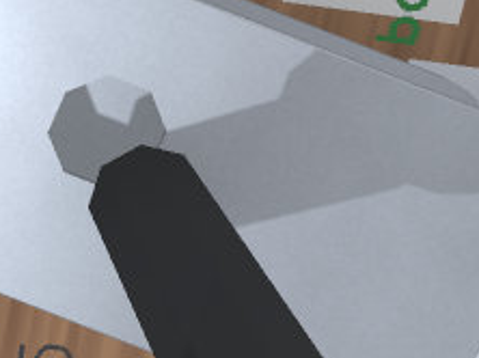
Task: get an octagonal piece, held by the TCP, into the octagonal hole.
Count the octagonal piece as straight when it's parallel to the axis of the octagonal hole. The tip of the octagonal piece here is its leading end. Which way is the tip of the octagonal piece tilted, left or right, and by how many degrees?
Left, 4 degrees
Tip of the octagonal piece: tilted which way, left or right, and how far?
4° to the left
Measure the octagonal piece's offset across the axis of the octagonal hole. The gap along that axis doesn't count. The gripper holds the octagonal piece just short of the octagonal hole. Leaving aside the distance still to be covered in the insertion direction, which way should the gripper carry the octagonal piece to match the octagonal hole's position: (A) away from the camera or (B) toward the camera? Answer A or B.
B
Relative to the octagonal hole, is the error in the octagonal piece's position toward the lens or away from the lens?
Away from the lens
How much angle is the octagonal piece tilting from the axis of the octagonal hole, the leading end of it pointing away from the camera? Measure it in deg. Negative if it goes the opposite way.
-4
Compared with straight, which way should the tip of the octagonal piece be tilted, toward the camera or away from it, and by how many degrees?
Away from the camera, 4°
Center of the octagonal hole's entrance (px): (106, 132)
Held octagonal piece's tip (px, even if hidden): (144, 196)
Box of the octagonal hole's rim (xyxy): [50, 77, 164, 185]
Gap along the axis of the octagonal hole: 1 mm
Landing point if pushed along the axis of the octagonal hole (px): (144, 195)
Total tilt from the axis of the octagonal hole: 6 degrees
